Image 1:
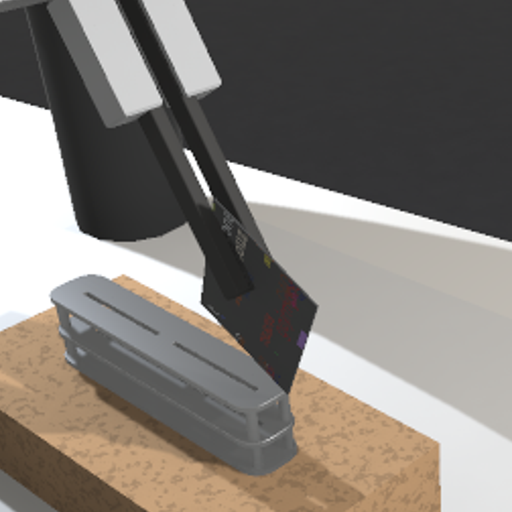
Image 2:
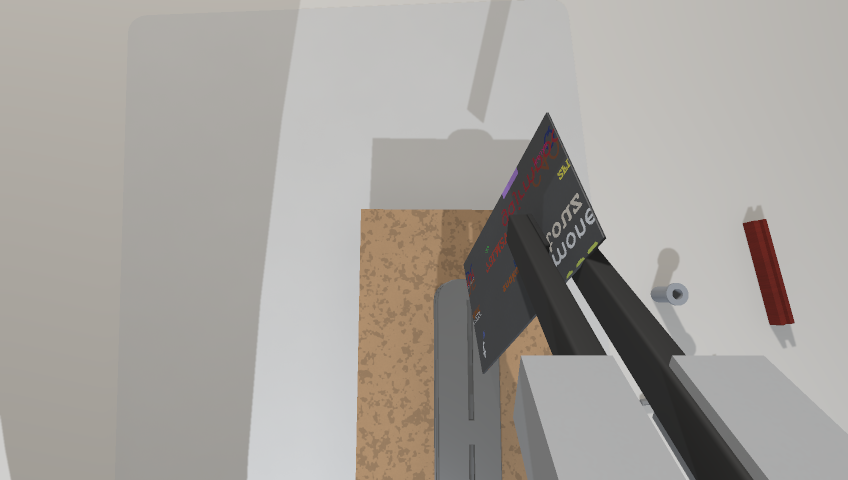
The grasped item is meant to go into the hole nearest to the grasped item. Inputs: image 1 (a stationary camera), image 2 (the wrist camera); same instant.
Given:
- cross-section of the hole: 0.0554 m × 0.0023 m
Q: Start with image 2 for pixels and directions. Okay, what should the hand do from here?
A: Tilt the grasped item's tail end 13° to the left and 32° toward the bottom of the picture, pivoting on its leading end. Move the grasped item 1 mm to the right and 22 mm toward the bottom of the picture. Then push it straight in.
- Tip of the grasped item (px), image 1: (244, 348)
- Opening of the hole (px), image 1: (214, 365)
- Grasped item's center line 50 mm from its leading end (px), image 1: (256, 296)
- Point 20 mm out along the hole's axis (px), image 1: (208, 327)
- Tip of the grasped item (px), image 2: (472, 314)
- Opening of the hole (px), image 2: (470, 359)
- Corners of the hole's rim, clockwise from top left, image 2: (467, 300), (472, 300), (473, 420), (468, 420)
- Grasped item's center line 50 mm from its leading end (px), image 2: (520, 243)
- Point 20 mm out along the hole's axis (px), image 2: (477, 365)
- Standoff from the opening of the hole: 18 mm
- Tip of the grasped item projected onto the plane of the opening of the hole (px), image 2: (467, 312)
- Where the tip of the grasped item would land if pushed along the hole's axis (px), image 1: (249, 383)
